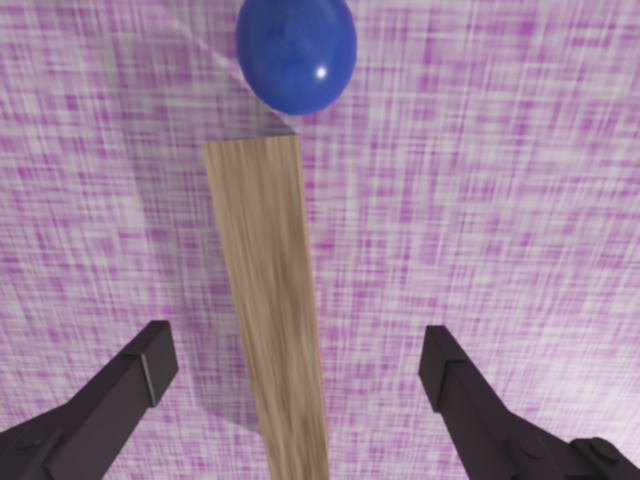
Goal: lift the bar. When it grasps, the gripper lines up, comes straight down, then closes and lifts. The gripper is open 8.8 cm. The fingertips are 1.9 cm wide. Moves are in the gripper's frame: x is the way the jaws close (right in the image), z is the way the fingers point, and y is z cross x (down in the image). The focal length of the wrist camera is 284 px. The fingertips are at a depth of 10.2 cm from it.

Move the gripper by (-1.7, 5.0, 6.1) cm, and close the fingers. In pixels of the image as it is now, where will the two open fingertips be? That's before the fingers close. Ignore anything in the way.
(208, 343) and (350, 345)

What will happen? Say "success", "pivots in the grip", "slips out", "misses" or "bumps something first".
success

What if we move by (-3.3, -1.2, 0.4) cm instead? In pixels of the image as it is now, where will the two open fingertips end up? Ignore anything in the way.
(84, 309) and (330, 313)

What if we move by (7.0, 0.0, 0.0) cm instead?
(372, 349) and (618, 353)

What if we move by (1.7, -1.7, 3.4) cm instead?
(242, 264) and (438, 267)

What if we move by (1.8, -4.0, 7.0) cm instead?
(259, 196) and (421, 199)

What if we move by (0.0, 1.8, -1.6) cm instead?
(160, 424) and (429, 429)

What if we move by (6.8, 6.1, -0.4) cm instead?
(357, 473) and (568, 477)

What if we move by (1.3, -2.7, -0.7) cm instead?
(192, 292) and (484, 297)
